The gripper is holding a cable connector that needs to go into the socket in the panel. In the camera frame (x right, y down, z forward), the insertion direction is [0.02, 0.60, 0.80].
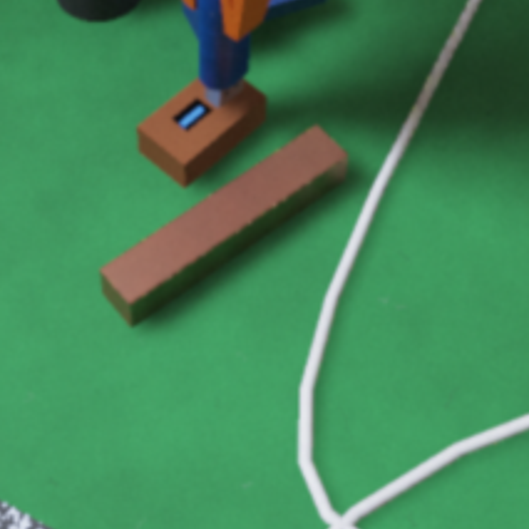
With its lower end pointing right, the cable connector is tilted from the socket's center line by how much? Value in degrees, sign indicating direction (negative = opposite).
0
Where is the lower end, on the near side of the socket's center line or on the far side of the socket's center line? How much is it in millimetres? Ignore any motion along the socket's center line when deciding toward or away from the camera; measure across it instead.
Far side, 6.5 mm
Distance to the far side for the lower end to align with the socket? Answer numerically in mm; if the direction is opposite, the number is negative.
-6.5
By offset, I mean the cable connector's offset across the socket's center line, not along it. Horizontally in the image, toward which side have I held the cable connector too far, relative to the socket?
The right.
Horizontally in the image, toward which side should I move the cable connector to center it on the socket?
The left.
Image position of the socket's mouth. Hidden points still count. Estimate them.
(192, 114)
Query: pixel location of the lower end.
(223, 94)
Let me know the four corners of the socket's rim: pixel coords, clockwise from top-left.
(170, 118), (197, 97), (213, 110), (187, 131)
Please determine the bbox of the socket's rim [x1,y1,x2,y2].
[170, 97, 213, 131]
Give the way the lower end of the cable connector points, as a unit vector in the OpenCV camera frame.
[0.02, 0.60, 0.80]
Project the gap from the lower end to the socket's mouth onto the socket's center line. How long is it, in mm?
1.3 mm
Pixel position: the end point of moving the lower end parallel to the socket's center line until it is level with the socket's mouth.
(223, 96)
